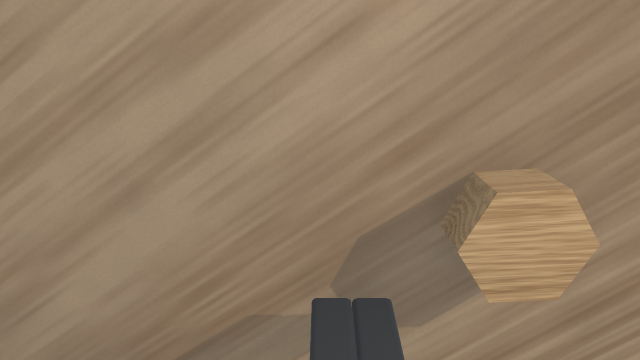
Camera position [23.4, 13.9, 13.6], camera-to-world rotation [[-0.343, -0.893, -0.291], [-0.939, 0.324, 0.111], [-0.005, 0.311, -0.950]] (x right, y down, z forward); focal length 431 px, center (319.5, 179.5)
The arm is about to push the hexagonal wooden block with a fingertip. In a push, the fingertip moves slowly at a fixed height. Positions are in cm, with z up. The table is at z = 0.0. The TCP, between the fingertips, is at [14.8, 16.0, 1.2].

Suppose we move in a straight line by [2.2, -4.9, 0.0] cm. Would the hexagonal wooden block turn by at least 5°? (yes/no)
yes
